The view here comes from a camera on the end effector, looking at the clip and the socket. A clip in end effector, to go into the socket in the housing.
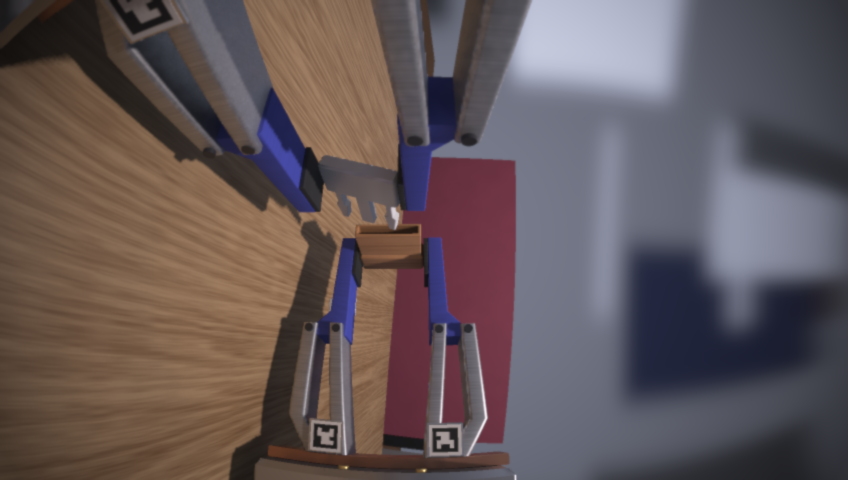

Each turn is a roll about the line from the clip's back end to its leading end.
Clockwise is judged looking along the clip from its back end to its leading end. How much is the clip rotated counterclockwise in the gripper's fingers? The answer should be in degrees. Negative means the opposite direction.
-18
